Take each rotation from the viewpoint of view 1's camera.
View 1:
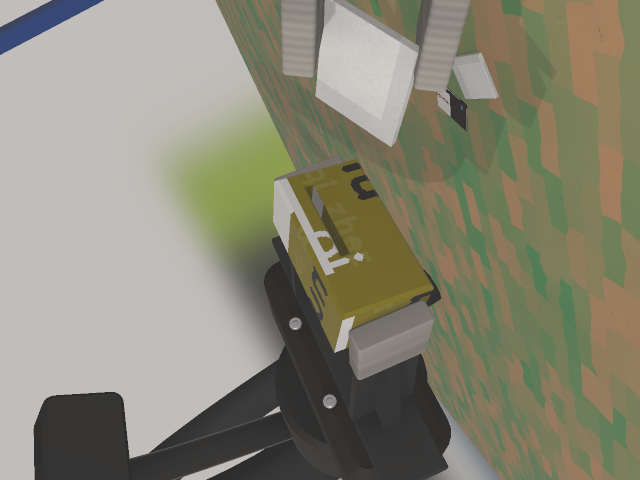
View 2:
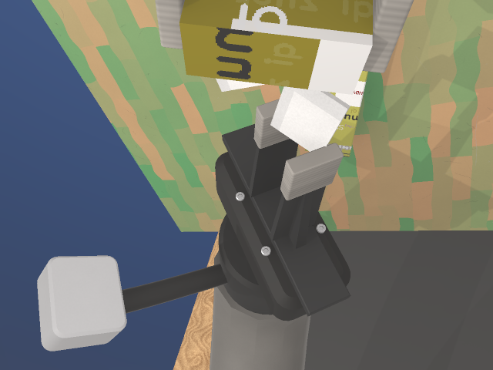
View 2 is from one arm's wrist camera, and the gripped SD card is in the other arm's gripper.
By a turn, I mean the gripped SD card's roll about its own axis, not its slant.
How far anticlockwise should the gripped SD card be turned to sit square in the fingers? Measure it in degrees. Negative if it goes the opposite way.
+31
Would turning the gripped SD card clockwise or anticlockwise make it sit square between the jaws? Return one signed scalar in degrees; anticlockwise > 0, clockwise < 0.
+31
